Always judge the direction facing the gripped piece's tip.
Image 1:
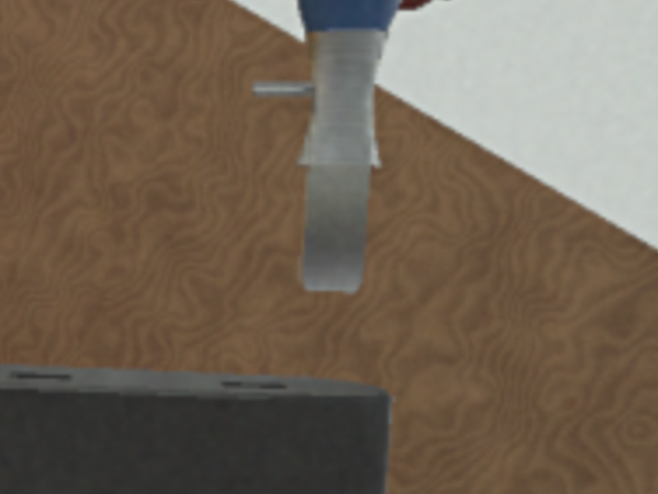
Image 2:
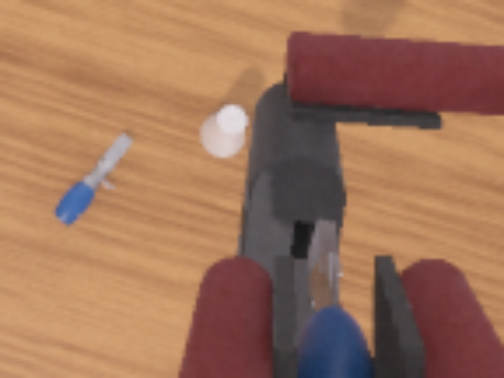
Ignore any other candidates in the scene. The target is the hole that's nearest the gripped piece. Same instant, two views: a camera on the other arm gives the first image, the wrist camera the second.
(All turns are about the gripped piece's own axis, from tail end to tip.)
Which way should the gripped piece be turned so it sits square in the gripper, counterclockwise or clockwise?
clockwise

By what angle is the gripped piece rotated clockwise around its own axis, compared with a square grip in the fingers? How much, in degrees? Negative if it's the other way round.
-14
